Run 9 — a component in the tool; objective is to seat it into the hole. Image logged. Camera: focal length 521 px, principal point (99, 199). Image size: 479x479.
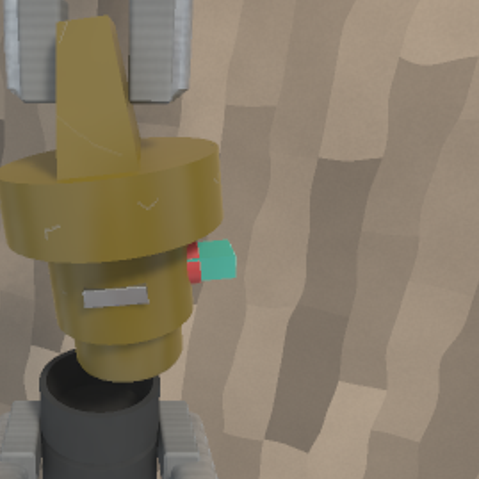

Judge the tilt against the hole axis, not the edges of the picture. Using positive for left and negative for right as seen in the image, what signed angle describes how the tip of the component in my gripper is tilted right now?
-7.3°

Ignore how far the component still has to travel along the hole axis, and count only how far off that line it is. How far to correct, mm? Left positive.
5 mm

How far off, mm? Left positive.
-5 mm

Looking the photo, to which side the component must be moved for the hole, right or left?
Left

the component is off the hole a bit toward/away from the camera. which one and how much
toward, 4 mm

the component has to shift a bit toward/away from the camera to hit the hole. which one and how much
away, 4 mm
